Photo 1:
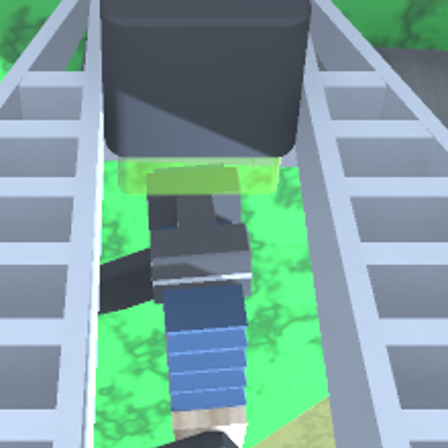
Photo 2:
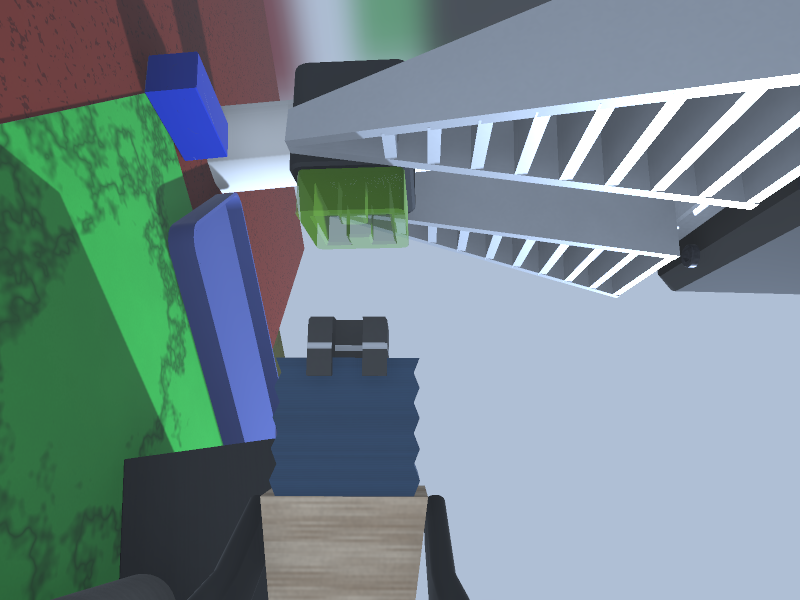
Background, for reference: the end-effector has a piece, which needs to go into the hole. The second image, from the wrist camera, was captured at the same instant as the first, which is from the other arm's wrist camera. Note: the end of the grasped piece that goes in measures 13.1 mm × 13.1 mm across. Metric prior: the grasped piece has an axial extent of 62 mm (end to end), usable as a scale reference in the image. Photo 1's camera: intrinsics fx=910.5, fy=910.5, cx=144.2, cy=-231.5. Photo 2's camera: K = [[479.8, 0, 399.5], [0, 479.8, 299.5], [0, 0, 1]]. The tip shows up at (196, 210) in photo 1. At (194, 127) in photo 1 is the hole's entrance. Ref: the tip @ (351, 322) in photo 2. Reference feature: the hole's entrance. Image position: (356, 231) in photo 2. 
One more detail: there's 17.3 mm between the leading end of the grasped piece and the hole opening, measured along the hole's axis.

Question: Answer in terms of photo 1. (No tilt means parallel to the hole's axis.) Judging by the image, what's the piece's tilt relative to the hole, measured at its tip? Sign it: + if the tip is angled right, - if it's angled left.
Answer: -3°
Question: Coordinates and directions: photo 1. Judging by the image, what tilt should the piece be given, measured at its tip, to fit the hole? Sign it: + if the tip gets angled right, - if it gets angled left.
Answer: 3°
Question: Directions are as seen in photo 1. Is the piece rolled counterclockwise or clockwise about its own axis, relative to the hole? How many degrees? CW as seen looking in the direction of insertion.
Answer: 3° clockwise
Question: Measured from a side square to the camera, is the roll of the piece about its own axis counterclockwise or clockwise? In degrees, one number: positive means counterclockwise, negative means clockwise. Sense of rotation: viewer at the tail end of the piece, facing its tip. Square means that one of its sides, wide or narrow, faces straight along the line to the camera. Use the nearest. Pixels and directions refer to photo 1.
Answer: -5
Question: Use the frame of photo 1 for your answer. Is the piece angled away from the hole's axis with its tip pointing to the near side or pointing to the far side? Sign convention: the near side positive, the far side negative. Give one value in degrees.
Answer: 1
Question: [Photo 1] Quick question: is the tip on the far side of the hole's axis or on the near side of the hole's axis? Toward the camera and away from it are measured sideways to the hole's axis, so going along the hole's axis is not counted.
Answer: far side
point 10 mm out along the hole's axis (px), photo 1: (192, 179)
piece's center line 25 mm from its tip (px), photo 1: (199, 315)
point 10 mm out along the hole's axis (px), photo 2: (355, 282)
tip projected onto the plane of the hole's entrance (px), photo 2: (353, 232)
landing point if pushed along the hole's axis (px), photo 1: (199, 123)
